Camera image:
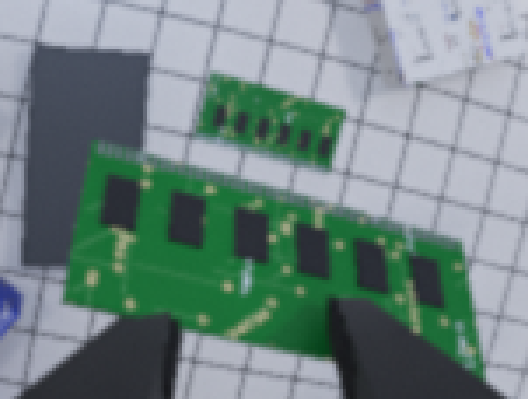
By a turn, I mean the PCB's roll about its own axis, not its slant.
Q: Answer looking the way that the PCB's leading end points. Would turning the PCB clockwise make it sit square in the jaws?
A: No

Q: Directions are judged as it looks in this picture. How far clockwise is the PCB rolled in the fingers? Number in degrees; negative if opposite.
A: 20

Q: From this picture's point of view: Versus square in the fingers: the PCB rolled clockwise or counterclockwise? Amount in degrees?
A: 20 degrees clockwise
